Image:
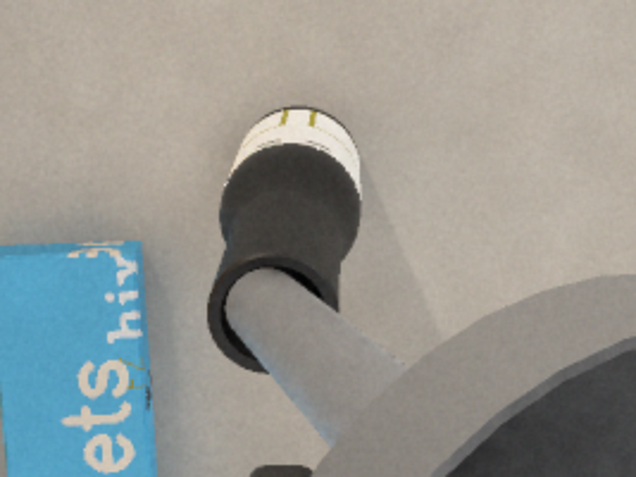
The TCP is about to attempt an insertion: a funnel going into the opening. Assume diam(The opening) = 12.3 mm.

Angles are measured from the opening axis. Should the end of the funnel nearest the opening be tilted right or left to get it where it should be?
right
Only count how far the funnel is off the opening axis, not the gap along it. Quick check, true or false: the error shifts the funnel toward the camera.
True
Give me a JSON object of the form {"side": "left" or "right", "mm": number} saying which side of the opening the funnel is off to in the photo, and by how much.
{"side": "left", "mm": 1.4}
